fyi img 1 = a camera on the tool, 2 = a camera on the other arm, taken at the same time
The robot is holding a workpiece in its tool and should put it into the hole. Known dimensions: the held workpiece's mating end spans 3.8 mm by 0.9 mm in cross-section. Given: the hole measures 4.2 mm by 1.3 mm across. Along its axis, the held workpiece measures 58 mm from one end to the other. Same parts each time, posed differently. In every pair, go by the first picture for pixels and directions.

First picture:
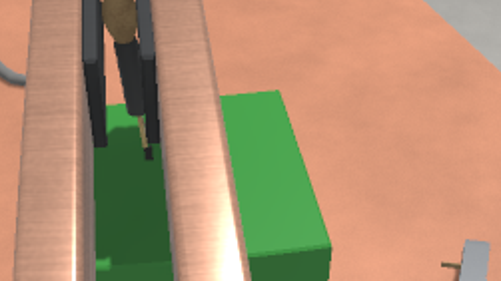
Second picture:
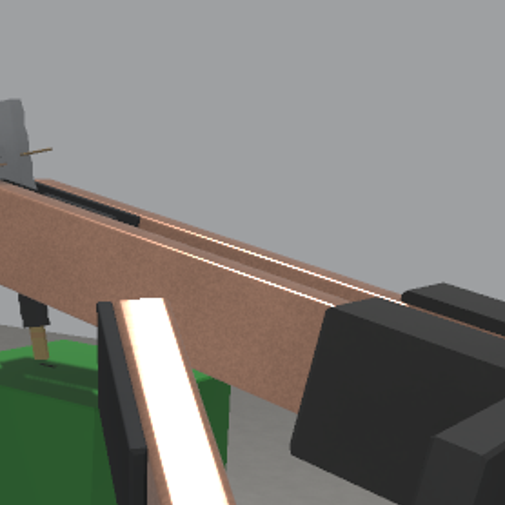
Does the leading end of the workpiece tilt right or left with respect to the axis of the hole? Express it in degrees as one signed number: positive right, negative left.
6.0
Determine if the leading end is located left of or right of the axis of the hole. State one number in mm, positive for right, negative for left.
-0.5

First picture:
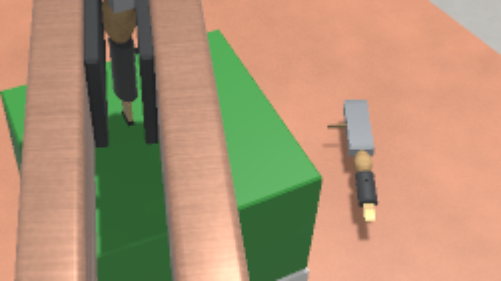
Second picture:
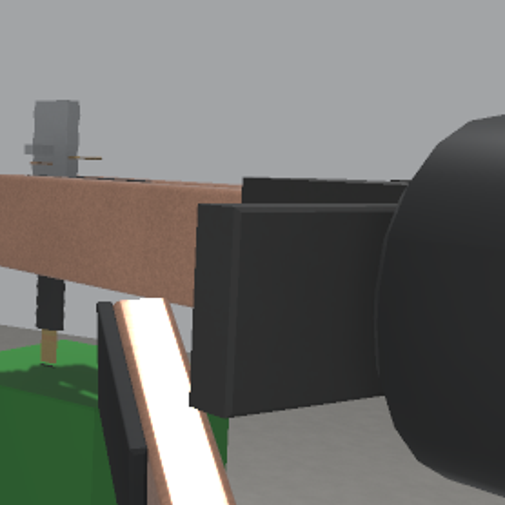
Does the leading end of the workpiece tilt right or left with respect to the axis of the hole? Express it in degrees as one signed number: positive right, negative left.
0.1
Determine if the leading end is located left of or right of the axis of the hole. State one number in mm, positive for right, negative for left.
0.0

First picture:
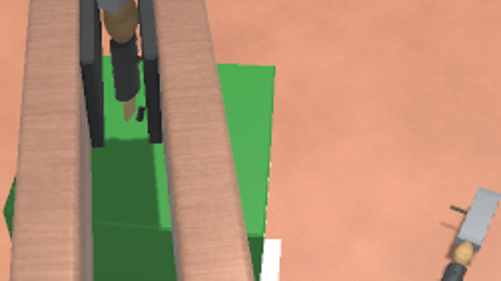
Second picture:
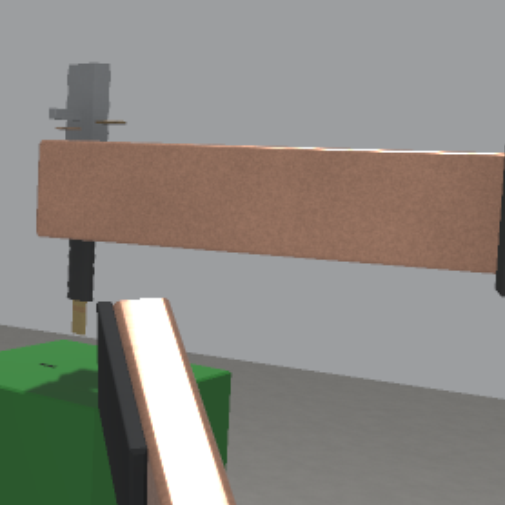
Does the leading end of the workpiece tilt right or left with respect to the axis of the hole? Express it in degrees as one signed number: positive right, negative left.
0.3
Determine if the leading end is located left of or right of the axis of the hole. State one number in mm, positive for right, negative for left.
-2.2
